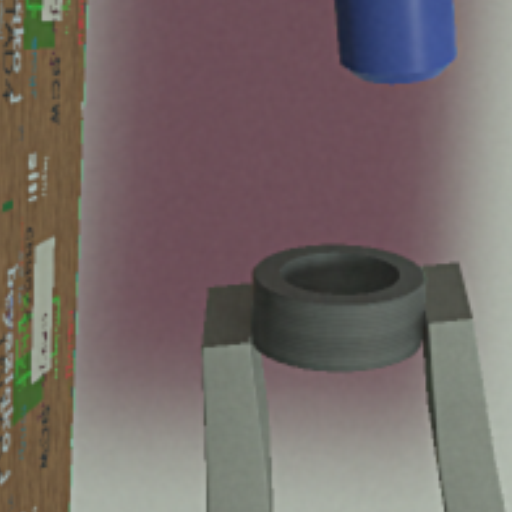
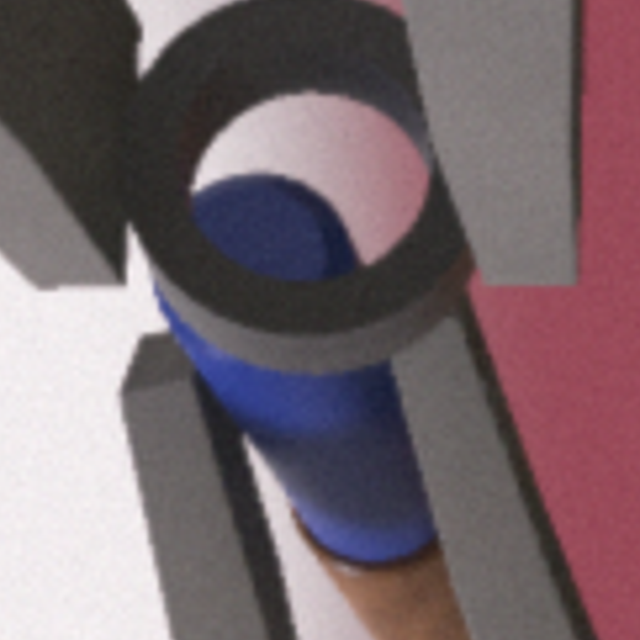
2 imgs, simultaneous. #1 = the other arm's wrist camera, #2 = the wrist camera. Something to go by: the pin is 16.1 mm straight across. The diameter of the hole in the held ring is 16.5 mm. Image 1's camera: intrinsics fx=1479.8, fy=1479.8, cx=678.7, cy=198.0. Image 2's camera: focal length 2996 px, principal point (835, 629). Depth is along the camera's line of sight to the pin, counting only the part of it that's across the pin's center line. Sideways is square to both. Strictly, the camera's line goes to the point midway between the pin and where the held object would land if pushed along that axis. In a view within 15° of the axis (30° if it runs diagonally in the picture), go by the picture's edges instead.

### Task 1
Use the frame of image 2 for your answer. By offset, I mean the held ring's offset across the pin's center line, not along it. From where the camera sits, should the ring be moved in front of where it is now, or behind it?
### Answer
behind
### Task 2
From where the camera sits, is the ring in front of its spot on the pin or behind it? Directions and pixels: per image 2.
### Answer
in front
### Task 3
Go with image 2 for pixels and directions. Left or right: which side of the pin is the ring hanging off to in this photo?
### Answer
right
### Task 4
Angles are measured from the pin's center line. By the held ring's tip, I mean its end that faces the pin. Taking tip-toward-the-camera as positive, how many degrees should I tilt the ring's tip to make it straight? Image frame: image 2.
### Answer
7 degrees
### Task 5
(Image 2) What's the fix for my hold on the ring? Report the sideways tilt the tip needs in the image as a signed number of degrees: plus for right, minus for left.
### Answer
5°
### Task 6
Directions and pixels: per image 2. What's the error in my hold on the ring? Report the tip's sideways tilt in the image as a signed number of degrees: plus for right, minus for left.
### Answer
-5°
